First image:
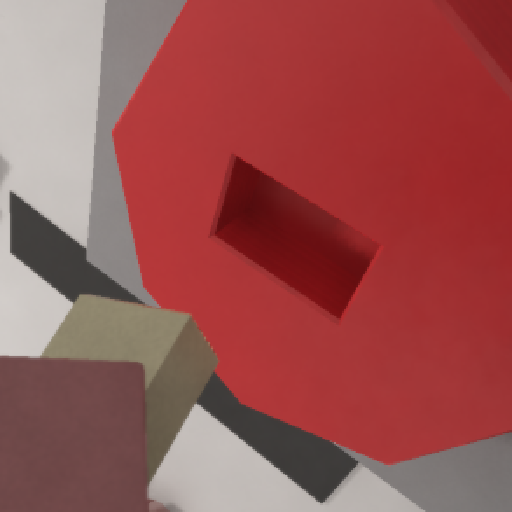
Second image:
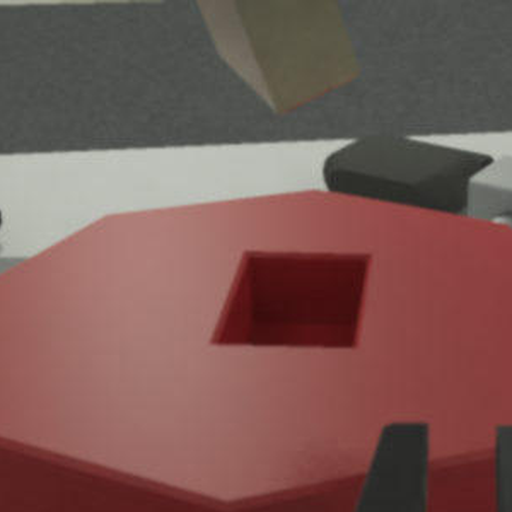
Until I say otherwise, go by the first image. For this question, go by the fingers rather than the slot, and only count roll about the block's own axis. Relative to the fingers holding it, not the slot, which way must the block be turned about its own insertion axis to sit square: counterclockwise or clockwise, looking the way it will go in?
Clockwise
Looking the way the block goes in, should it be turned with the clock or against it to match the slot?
With it
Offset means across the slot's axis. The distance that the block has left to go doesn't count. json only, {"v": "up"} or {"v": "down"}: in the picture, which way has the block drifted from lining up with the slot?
{"v": "up"}
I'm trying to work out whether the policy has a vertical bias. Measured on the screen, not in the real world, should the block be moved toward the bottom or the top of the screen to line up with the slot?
Bottom
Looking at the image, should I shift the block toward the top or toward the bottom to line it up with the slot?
Shift it toward the bottom of the image.
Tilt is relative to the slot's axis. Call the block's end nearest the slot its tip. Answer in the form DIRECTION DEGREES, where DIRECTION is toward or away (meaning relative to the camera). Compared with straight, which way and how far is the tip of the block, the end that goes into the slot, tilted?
toward 10
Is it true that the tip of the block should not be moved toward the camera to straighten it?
Yes
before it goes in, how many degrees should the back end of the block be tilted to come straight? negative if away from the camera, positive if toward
+10°
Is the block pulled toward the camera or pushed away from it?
pushed
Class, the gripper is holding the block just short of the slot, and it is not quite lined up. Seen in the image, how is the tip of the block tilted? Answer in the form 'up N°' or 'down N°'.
up 18°
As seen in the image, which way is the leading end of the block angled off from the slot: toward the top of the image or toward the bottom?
top
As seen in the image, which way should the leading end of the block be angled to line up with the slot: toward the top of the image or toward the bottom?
bottom
